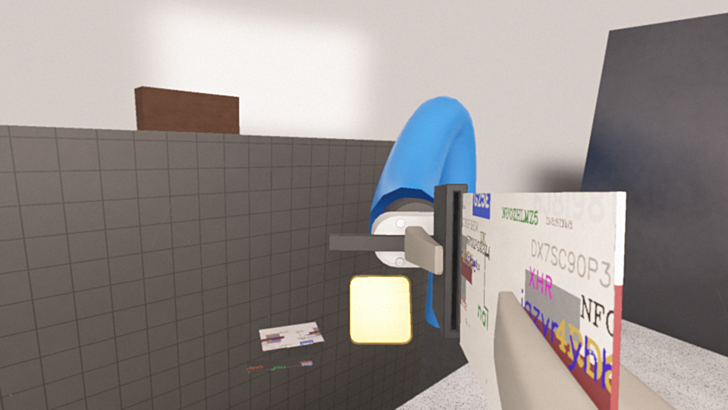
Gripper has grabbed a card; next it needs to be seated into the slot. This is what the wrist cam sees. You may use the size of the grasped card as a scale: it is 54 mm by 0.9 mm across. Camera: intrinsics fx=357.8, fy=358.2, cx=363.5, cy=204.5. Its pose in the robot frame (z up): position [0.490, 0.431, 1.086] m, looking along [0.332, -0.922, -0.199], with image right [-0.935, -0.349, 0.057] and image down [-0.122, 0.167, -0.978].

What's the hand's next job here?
It's lined up and straight, so push it straight in.

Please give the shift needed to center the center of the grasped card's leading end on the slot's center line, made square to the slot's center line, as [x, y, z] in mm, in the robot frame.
[0.0, 0.0, 0.0]

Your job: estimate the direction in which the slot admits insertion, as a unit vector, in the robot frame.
[0.27, -0.95, -0.16]

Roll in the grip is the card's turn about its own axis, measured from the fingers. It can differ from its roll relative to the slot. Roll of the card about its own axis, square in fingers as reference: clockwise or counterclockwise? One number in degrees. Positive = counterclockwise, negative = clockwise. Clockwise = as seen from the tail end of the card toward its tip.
0.0

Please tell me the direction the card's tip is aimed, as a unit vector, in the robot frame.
[0.27, -0.95, -0.16]
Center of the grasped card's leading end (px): (462, 269)
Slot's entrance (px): (455, 261)
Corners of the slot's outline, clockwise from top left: (454, 193), (459, 193), (456, 329), (451, 329)
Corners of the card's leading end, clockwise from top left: (462, 197), (465, 197), (462, 340), (460, 340)
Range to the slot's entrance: 14.8 cm
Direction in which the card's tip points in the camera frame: [0.07, -0.03, 1.00]
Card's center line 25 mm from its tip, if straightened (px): (480, 287)
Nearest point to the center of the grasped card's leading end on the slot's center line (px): (462, 269)
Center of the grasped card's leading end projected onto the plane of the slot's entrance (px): (455, 261)
